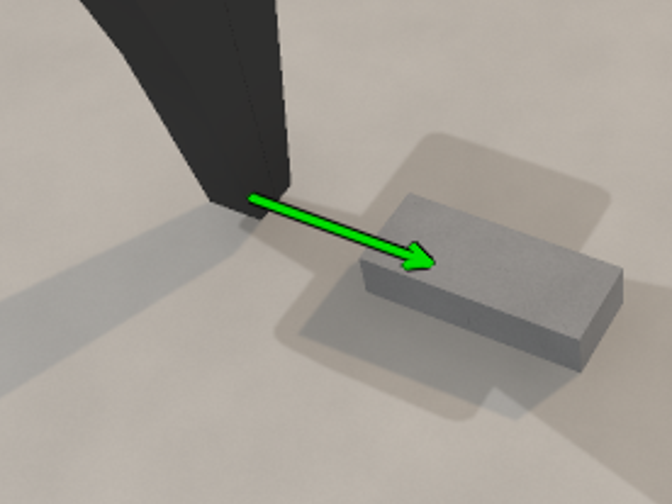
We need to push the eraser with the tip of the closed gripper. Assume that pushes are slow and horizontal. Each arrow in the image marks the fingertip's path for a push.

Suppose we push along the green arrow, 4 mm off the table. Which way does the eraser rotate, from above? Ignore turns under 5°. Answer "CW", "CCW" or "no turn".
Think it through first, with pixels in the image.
The push goes from (252, 197) to (428, 262).
In the image, it goes mostly right.
The center of mass is at (492, 280). Projected to the push's height, it's at (493, 285).
The push's line passes through the center of mass.
Pushing right, through the center of mass, slides it with almost no turn.
Answer: no turn
